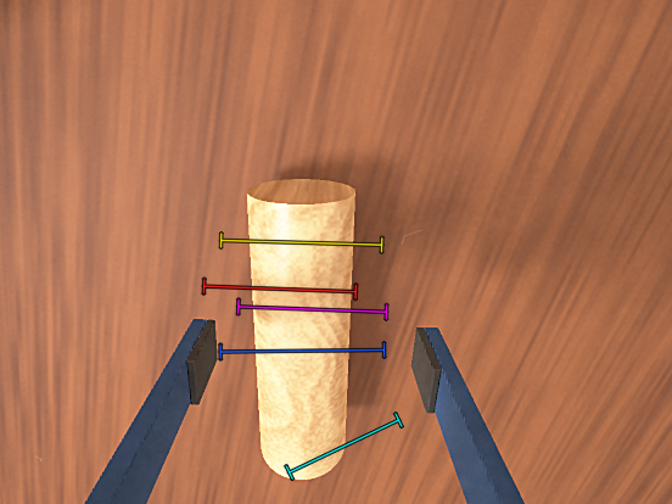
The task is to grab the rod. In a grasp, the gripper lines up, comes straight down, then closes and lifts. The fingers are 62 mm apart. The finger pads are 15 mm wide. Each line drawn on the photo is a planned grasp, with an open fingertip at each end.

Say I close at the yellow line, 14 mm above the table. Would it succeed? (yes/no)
yes
